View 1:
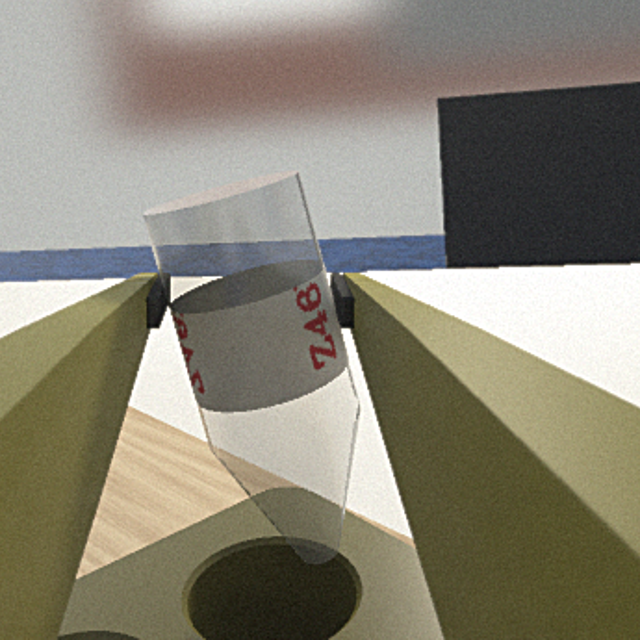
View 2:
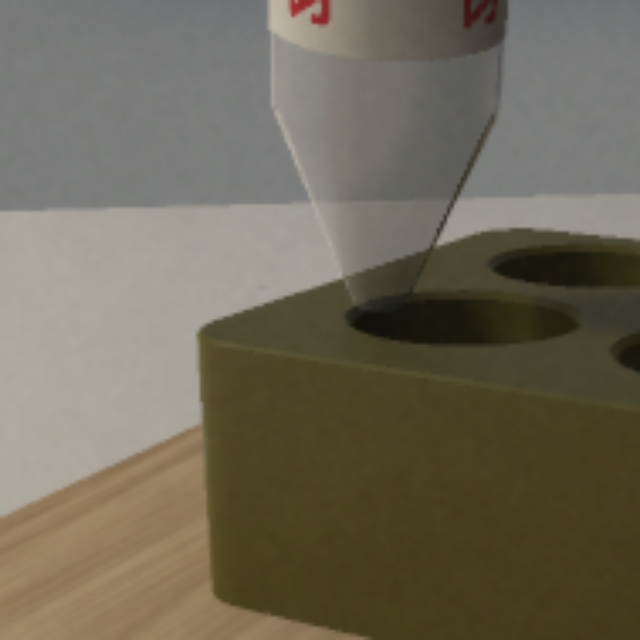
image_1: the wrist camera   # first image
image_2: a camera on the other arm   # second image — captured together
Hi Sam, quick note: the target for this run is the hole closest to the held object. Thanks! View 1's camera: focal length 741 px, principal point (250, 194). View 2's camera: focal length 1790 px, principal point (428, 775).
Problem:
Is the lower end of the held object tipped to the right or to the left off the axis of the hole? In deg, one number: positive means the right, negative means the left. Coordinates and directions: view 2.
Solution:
-3
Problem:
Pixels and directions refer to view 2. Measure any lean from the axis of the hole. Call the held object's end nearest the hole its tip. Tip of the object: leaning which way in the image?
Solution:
Left
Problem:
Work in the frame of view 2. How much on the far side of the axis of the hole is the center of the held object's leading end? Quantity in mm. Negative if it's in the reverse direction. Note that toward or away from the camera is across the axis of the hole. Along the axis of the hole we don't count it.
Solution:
5.3
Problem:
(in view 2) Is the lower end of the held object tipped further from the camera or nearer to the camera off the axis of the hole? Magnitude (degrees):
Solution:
10° further
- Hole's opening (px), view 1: (271, 589)
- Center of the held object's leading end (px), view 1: (320, 551)
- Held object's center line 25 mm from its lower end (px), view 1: (284, 422)
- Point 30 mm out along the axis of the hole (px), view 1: (256, 420)
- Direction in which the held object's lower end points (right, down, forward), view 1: [0.26, 0.96, 0.09]
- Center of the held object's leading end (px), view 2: (379, 300)
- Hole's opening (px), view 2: (465, 316)
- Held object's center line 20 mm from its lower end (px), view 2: (384, 144)
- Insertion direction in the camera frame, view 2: [0.00, 0.89, 0.46]
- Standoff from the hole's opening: 0.8 mm
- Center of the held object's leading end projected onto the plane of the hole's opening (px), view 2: (379, 306)
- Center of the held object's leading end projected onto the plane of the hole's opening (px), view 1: (320, 555)
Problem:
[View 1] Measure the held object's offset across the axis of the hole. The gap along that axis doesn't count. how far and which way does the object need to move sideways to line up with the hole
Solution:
9.0 mm left
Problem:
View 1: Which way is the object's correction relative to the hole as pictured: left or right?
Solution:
Left
